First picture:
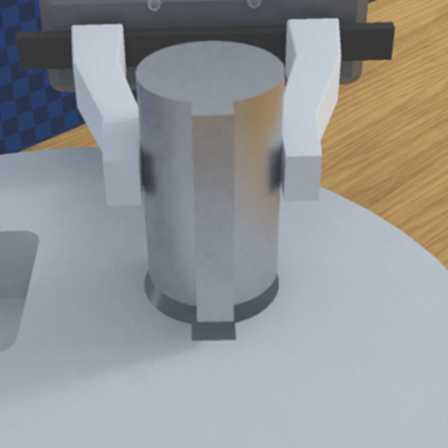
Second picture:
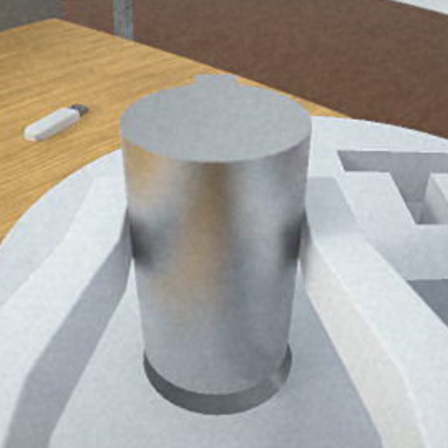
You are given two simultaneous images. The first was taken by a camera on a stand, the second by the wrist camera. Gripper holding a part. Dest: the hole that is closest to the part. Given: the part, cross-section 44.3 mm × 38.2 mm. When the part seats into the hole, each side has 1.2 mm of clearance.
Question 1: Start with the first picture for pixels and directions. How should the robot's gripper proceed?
It's lined up and straight, so push it straight in.
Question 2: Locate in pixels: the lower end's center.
[212, 266]
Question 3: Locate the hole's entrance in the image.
[211, 281]
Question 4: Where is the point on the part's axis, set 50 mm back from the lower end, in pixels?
[210, 114]
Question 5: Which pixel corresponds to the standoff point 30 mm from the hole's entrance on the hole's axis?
[210, 197]
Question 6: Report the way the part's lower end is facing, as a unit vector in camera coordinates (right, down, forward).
[0.03, 0.83, 0.56]
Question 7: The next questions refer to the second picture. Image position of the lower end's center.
[215, 337]
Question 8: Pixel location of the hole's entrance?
[217, 354]
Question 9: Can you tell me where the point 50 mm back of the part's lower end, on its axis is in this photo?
[215, 171]
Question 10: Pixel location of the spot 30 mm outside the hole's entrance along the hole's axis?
[217, 270]
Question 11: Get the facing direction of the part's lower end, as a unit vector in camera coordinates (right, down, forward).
[0.00, 0.83, 0.56]
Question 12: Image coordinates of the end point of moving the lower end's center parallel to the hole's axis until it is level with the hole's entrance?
[215, 353]
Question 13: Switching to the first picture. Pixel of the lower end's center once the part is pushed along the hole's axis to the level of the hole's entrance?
[213, 282]
